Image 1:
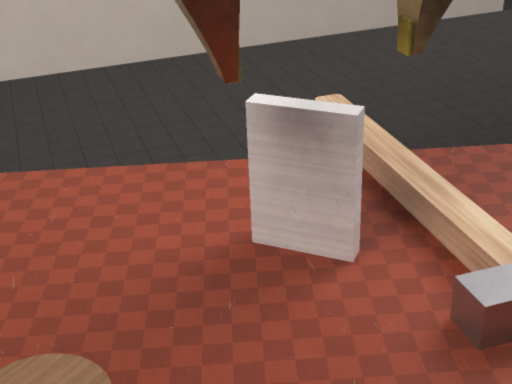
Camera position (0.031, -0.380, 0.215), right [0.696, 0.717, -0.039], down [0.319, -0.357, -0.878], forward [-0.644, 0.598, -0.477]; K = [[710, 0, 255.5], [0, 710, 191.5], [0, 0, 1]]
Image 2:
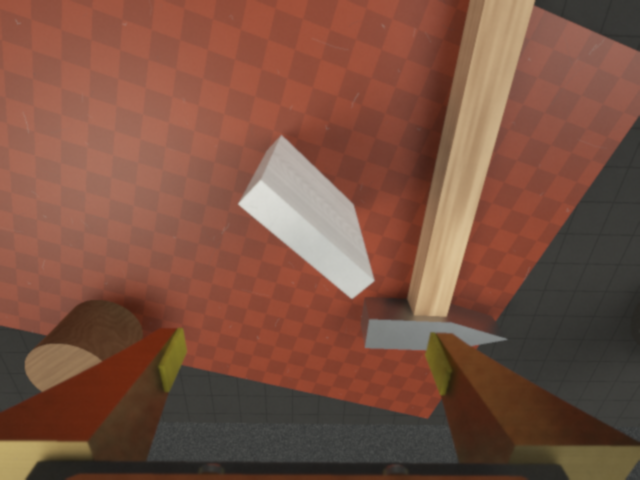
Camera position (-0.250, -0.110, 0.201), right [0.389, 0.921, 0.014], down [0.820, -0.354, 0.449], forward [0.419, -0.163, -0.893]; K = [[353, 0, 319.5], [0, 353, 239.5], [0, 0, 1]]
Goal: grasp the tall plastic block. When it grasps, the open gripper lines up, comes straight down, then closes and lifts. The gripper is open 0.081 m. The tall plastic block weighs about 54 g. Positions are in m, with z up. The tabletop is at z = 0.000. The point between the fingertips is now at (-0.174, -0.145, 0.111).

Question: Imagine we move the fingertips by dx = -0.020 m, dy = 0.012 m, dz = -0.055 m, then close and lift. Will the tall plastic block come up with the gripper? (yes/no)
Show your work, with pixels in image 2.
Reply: Open fingertips: (223, 211) and (405, 216)
Their height above the table: 0.055 m
Way in: clear.
The fingers overlap it by 0.029 m from their tips.
Width at the pads: 0.035 m
Once gripped, the pads press on it head-on.
Weight: about 54 g
Center of mass: (311, 204), 0.001 m horizontally from the middle of where it's gripped
The pads can hold that.
Answer: yes
